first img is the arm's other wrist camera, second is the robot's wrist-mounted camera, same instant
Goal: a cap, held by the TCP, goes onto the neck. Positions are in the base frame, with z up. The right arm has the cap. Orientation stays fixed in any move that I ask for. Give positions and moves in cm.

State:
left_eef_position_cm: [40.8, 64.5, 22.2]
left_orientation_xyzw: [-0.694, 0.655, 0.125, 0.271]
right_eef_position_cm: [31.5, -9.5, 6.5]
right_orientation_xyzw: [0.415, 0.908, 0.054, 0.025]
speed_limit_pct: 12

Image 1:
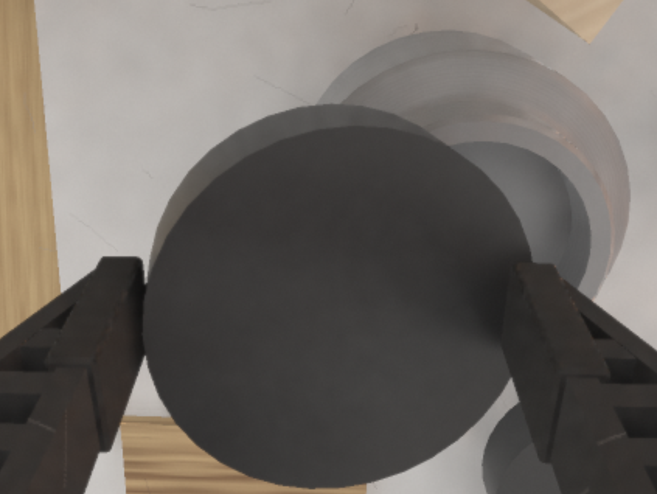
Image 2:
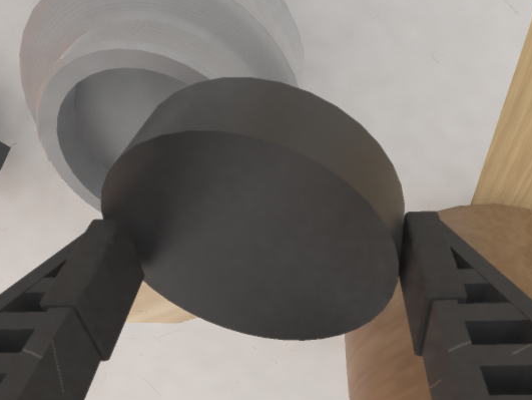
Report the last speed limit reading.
12%
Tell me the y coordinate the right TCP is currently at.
-9.5 cm
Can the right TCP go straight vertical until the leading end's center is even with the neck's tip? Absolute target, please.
[31.5, -9.5, 5.1]
